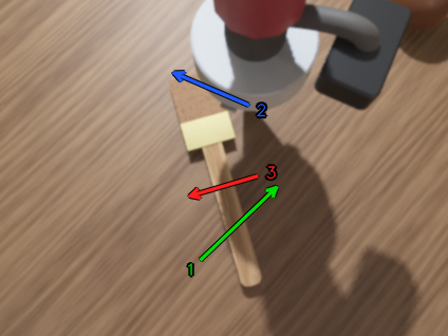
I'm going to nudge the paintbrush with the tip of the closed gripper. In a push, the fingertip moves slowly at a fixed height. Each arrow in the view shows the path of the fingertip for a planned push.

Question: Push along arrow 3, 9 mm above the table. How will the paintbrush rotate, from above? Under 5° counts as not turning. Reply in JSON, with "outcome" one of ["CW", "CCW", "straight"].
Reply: {"outcome": "CW"}
